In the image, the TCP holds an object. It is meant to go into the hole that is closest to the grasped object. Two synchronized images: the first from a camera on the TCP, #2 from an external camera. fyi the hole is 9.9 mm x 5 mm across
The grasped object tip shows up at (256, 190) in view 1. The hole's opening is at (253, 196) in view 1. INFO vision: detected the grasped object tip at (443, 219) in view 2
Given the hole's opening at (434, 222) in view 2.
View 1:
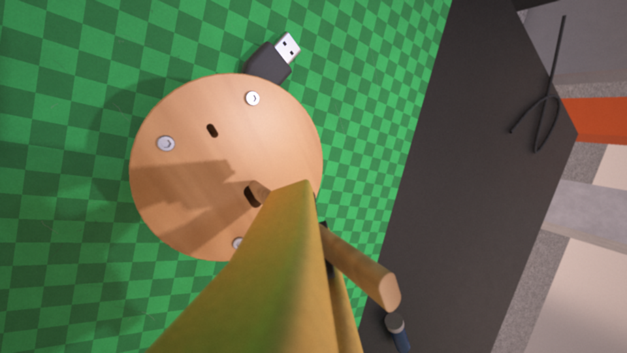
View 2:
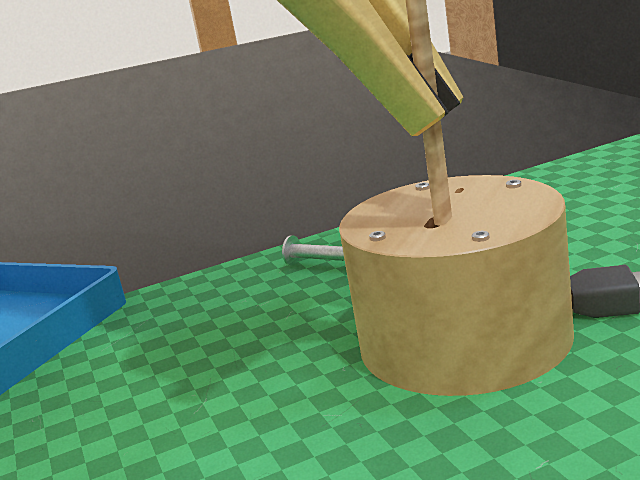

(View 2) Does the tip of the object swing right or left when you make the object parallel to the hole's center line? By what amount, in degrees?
0 deg
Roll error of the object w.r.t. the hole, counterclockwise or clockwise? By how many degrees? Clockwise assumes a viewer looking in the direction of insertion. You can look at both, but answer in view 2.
3 deg clockwise
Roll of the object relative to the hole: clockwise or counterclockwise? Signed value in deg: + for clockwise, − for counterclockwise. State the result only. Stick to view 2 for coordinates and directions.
3
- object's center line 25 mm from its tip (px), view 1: (285, 212)
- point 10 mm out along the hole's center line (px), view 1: (262, 204)
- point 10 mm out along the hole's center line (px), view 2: (430, 191)
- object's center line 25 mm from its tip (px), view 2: (433, 140)
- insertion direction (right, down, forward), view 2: [0.17, 0.92, 0.35]
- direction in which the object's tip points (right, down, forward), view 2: [0.17, 0.92, 0.35]
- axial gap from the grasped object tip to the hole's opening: 0.2 mm
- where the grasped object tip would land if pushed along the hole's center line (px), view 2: (443, 220)
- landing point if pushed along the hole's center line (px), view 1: (256, 190)
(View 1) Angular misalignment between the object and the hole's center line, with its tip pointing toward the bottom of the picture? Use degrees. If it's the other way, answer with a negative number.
0
